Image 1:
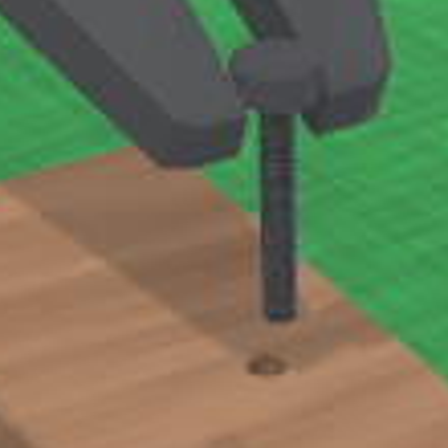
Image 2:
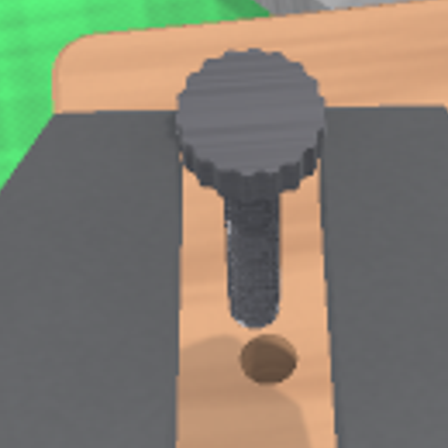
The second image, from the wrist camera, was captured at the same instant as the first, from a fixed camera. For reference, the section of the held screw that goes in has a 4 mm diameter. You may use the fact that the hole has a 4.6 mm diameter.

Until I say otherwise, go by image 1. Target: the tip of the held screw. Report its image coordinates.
(280, 315)
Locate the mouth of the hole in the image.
(266, 366)
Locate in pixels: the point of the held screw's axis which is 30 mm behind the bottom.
(275, 62)
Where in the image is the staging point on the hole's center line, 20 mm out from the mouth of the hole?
(272, 206)
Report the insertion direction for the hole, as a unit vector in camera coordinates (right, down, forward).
[-0.04, 0.77, 0.64]
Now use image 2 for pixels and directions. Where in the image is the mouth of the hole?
(268, 359)
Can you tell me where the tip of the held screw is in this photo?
(254, 307)
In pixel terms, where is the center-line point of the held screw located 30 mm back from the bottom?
(250, 113)
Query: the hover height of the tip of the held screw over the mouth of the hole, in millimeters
7 mm
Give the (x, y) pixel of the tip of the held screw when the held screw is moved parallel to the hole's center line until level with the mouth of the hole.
(258, 345)
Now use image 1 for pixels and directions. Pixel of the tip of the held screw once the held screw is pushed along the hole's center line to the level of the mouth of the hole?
(277, 370)
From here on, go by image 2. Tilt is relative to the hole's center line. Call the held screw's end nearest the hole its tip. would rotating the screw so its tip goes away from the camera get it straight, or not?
no
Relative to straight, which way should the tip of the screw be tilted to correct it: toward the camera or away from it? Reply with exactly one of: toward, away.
toward
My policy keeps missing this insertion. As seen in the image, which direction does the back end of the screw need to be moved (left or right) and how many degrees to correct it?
Left, 2 degrees
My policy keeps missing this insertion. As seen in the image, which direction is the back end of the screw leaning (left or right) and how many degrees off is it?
Right, 2 degrees
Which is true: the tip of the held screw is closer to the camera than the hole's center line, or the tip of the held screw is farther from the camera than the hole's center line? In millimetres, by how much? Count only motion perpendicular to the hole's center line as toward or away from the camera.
Farther, 1 mm
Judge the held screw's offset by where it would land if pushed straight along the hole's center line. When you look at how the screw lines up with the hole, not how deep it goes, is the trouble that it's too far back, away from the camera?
Yes
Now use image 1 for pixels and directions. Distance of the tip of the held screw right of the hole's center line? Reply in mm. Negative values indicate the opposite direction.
1
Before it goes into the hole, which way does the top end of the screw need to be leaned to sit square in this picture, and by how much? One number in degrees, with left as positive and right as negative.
-3°
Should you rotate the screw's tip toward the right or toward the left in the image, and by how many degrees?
Toward the left, 3°
